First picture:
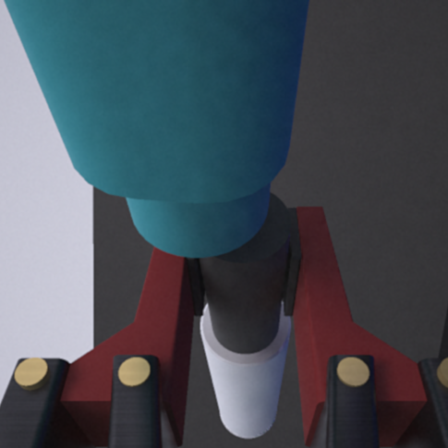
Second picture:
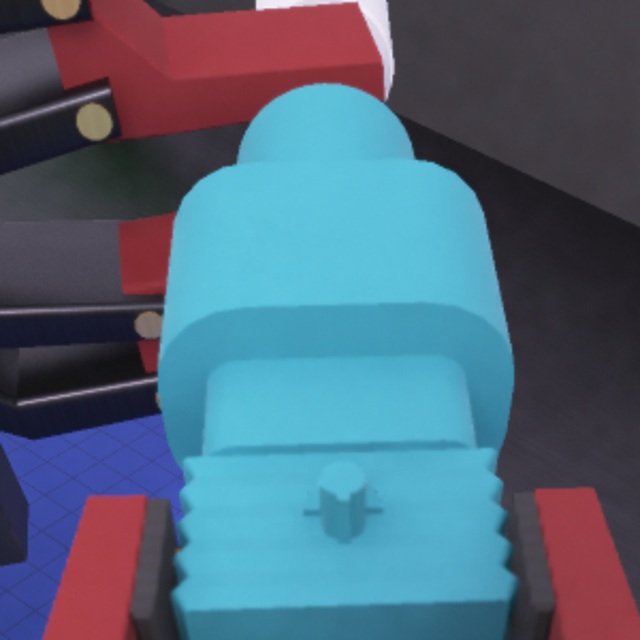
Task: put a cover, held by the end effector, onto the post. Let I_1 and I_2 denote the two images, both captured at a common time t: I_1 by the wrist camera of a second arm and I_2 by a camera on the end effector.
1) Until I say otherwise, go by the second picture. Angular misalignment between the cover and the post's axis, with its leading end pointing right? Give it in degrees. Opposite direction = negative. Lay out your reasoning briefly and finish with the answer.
Leading end at [326, 173]
50 mm back along its center line: [337, 425]
If it were straight, that would be at [331, 414]
The difference has a component of 6.6 px right
At about 9.47 px/mm, that's 6.6 / 9.47 = 0.7 mm
Its rear end leans asin(0.7 / 50) = 1° that way, so its leading end points left
Final answer: -1

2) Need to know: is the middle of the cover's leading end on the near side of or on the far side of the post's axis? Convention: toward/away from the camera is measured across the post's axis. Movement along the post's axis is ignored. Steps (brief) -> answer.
The second picture: leading end at [326, 173], post at [324, 205]
The first picture: leading end at [200, 201], post at [242, 222]
Let g be the gap along the axis, d the offset away from the second picture's camera, and s the offset to the right in the second picture
s ≈ 0.3 mm
In the second picture it looks -4.1 mm out along the axis: 0.49 g + 0.87 d = -4.1
In the first picture it looks 3.7 mm out along the axis: 0.61 g - 0.08 d + 0.79 s = 3.7
Solving: g = 4.7 mm, d = -7.4 mm
Final answer: Near side

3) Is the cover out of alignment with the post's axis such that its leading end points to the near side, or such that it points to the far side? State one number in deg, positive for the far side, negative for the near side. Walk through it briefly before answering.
If it were straight, the cover would be seen about 28° from end-on
It's seen about 29° from end-on
Its rear end leans 29 - 28 = 1° to the far side, so its leading end points to the near side
Final answer: -1
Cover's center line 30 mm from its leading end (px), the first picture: [183, 33]
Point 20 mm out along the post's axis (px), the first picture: [239, 136]
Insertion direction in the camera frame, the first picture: [0.02, 0.52, 0.86]
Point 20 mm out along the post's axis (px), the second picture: [326, 285]
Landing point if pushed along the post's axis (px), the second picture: [325, 155]
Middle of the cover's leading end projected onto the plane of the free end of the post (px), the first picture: [202, 218]
